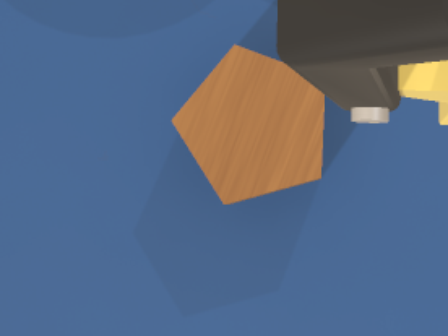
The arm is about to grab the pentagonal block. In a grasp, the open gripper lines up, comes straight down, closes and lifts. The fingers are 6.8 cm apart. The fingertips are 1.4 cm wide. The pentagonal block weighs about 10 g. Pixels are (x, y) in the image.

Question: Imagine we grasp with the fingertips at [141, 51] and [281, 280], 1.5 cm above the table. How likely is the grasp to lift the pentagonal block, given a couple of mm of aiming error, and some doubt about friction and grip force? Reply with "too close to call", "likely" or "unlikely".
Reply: too close to call
